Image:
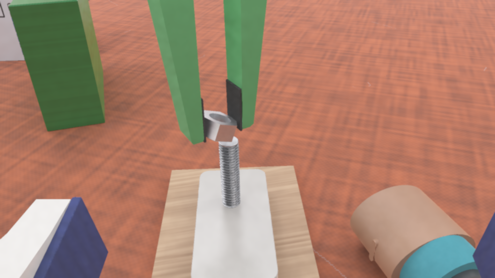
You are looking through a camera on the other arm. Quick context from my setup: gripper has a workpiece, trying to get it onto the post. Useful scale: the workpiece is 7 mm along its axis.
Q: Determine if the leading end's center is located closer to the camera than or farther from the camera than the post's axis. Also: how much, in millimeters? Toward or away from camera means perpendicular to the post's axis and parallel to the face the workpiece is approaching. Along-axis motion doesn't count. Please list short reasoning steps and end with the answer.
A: Leading end at (214, 134), post at (228, 140)
Gap along the axis ≈ 5.5 mm
Pushed straight on, it lands at (215, 146)
Its miss has a component of 5.5 px closer to the camera
Scale that way ≈ 1.4 px/mm
Offset = 5.5 / 1.4 = 3.9 mm
=> closer, 3.9 mm

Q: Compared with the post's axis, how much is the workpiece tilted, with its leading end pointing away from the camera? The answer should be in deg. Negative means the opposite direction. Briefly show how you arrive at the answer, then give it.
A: Leading end at (214, 134)
10 mm back along its center line: (222, 109)
If it were straight, that would be at (213, 110)
The difference has a component of 2.2 px farther from the camera
At about 1.3 px/mm, that's 2.2 / 1.3 = 1.7 mm
Its back end leans asin(1.7 / 10) = 10° that way, so its leading end points closer to the camera
=> -10

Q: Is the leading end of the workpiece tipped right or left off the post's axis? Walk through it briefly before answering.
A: Leading end at (214, 134)
10 mm back along its center line: (222, 109)
If it were straight, that would be at (213, 110)
The difference has a component of 9.1 px right
At about 2.77 px/mm, that's 9.1 / 2.77 = 3.3 mm
Its back end leans asin(3.3 / 10) = 19° that way, so its leading end points left
=> left
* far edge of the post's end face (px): (228, 135)
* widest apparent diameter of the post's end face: 20 px
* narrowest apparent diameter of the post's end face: 10 px
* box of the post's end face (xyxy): [218, 135, 238, 146]
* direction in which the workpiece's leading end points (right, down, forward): [-0.30, 0.89, 0.33]
